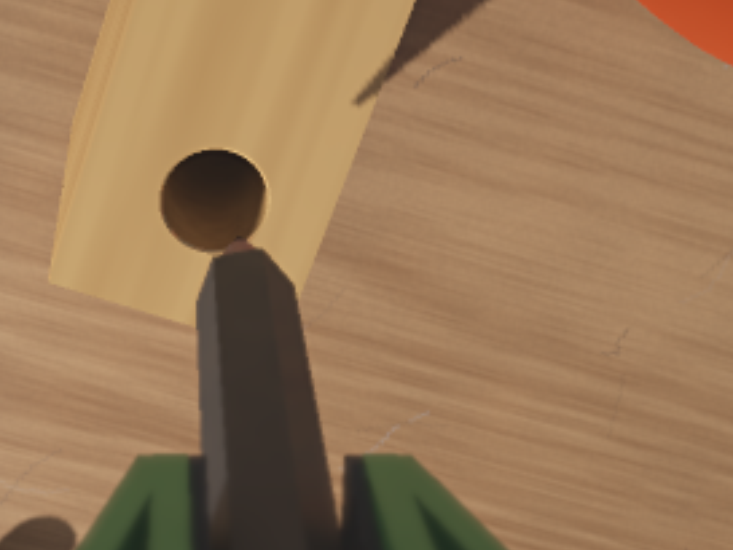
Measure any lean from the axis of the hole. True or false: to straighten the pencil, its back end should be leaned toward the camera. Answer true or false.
false
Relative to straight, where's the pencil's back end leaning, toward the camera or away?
It's leaning toward the camera.
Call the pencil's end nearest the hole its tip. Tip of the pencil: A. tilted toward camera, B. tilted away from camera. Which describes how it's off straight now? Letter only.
B
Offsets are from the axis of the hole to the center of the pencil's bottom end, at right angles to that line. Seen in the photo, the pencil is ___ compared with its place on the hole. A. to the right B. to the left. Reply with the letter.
A
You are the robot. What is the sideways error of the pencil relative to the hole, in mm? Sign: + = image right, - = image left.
+2 mm
